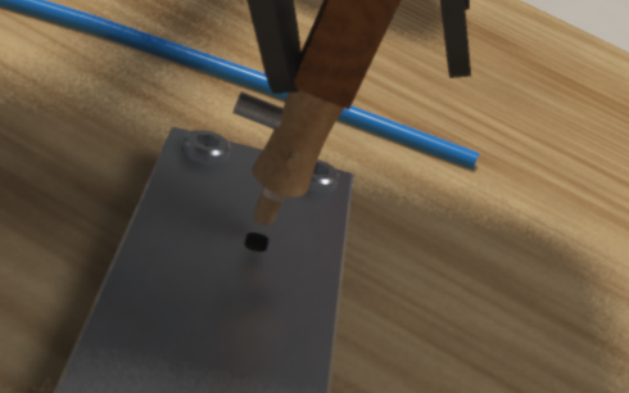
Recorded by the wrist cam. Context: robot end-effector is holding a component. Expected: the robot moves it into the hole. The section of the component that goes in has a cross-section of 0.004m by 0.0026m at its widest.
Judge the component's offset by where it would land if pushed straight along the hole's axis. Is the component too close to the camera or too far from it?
Too far
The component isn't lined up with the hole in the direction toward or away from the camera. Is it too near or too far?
Too far
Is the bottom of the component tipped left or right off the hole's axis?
Left
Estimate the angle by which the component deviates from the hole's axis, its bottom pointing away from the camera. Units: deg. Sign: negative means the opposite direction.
1.3
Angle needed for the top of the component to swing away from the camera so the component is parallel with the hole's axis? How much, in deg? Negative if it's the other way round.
1.3
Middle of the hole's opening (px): (256, 242)
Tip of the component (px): (262, 216)
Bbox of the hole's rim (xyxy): [244, 232, 268, 251]
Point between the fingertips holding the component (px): (375, 78)
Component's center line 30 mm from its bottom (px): (356, 11)
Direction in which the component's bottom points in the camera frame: [-0.46, 0.78, 0.43]
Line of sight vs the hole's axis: 57.5°
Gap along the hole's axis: 3.1 mm
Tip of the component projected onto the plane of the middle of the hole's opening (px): (257, 237)
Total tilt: 7.8°
